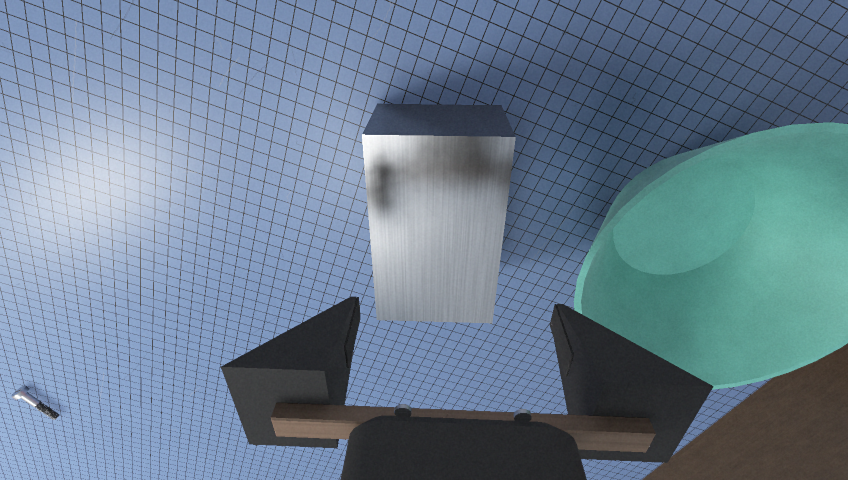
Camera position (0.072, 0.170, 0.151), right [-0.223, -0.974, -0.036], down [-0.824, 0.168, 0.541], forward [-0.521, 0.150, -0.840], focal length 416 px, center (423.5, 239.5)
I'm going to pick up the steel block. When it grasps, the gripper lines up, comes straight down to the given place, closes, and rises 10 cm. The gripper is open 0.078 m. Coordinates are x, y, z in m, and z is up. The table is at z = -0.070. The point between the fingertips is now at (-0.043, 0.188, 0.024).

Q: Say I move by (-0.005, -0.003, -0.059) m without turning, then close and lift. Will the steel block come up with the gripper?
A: No.

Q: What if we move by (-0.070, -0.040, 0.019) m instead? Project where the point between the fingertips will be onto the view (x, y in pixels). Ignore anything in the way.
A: (575, 443)

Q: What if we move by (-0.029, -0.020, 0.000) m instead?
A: (512, 352)

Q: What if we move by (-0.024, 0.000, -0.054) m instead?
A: (460, 275)

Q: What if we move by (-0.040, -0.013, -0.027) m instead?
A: (493, 329)
